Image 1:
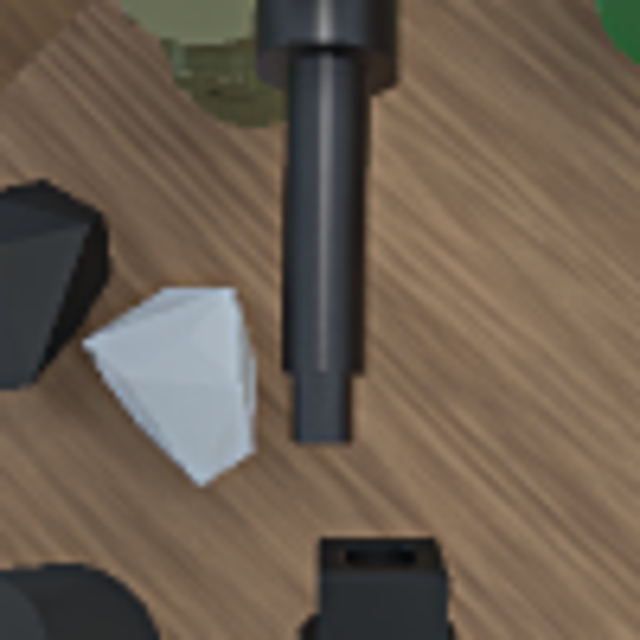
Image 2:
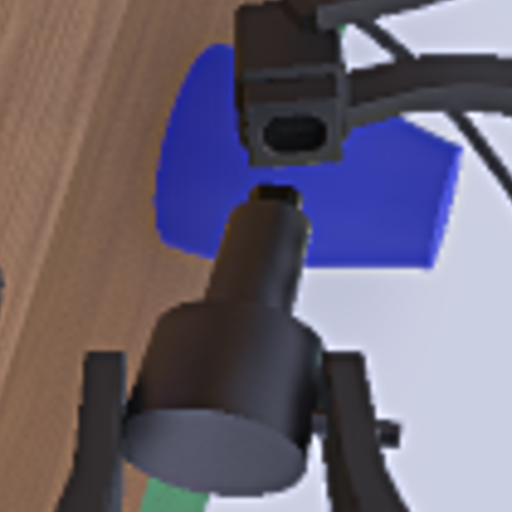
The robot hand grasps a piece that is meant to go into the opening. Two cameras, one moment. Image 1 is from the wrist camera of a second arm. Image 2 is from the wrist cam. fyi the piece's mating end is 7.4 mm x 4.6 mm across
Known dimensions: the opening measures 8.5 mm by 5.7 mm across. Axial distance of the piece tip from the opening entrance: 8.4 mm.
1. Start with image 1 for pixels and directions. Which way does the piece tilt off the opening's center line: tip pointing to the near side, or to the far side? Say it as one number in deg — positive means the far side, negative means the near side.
-9.3
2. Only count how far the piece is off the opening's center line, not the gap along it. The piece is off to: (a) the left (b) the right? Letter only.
a
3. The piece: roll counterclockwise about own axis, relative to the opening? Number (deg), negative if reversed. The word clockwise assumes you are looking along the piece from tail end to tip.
-6.5
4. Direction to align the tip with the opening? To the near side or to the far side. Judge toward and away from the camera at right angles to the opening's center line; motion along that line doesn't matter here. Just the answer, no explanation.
near side
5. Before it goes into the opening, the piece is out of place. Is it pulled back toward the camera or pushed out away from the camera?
Pushed out
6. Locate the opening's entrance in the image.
x=380, y=554
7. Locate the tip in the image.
x=323, y=445
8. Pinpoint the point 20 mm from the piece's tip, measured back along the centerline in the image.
x=326, y=195
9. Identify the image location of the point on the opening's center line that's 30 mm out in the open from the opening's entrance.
x=382, y=169
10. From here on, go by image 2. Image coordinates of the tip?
x=276, y=198
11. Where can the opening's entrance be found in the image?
x=293, y=135
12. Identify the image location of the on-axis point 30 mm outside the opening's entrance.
x=302, y=266
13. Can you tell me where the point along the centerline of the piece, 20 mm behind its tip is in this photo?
x=252, y=288
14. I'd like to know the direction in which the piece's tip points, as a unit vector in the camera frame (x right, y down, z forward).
[0.20, -0.50, 0.84]
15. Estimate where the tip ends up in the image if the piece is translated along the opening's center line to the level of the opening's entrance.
x=274, y=165
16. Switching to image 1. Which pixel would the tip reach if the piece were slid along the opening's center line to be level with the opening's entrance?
x=323, y=546
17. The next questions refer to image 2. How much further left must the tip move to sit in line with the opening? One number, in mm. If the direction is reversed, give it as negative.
-3
